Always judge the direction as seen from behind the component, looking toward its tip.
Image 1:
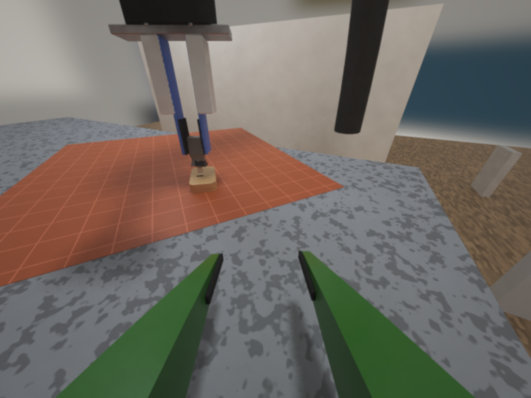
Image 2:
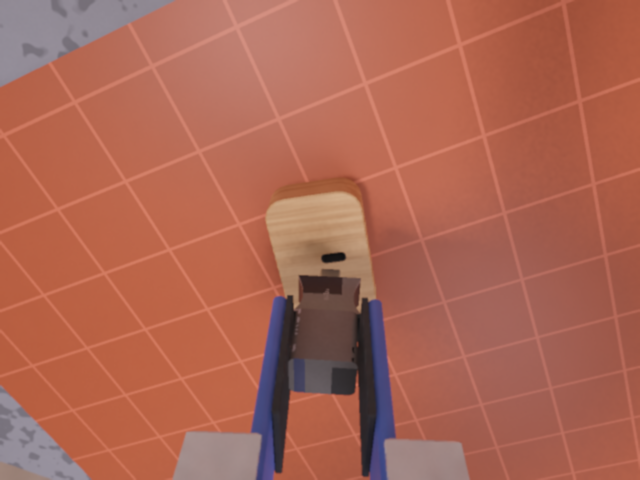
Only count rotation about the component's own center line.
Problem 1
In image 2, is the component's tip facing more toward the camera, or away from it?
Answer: away
